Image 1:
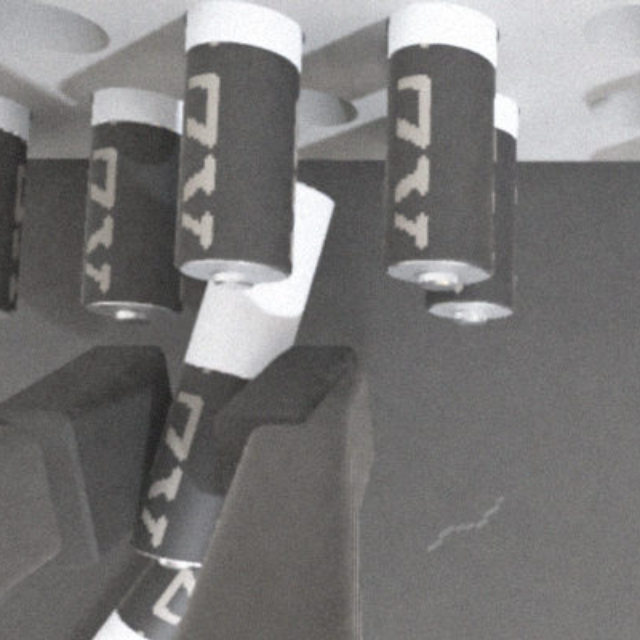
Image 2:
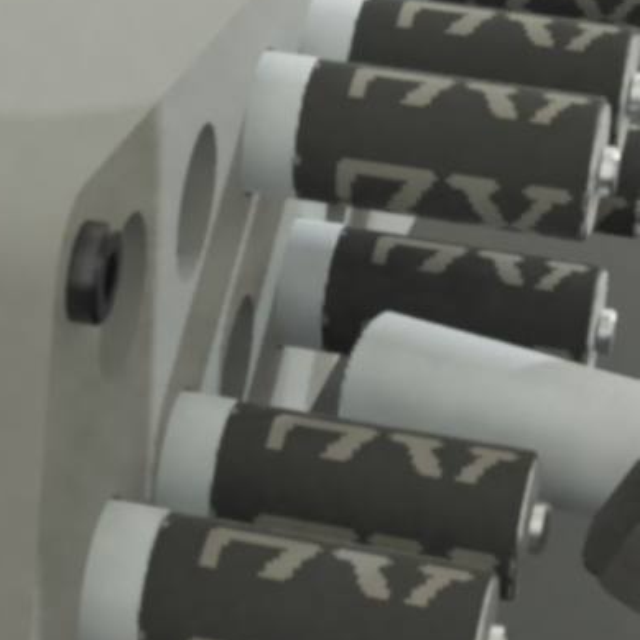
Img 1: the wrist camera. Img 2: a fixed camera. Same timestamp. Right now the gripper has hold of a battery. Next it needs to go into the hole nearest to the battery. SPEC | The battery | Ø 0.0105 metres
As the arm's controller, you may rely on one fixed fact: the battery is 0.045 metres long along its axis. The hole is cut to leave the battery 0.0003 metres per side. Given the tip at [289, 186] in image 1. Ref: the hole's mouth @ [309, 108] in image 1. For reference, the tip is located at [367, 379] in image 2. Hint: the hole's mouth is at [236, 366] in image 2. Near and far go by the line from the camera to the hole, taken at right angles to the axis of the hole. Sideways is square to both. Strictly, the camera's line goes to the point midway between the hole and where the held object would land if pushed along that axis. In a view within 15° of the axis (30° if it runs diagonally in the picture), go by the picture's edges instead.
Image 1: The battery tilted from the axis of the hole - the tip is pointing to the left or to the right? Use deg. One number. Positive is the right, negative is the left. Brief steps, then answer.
Tip at [289, 186]
30 mm back along its center line: [215, 434]
If it were straight, that would be at [279, 442]
The difference has a component of 66.3 px to the left
At about 9.5 px/mm, that's 66.3 / 9.5 = 7.0 mm
Its back end leans asin(7.0 / 30) = 13° that way, so its tip points to the right
=> 13
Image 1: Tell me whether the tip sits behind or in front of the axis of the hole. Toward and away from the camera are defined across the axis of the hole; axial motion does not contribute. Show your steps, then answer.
Image 1: tip at [289, 186], hole at [309, 108]
Image 2: tip at [367, 379], hole at [236, 366]
Let g be the gap along the axis, d the offset away from image 1's camera, and s the offset to the right in image 1
s ≈ -1.9 mm
In image 1 it looks 9.2 mm out along the axis: 0.93 g + 0.37 d = 9.2
In image 2 it looks -0.7 mm across the axis (down is positive): 1.0 d - 0.06 s = -0.7
Solving: g = 10.2 mm, d = -0.8 mm
=> In front
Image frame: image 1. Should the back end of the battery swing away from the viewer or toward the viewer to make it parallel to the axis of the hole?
Toward
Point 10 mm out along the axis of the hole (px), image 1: [306, 189]
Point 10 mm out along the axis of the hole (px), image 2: [367, 388]
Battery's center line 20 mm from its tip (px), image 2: [621, 452]
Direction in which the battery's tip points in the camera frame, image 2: [-0.84, -0.25, 0.48]
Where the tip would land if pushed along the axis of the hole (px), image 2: [233, 357]
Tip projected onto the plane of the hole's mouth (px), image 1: [292, 103]
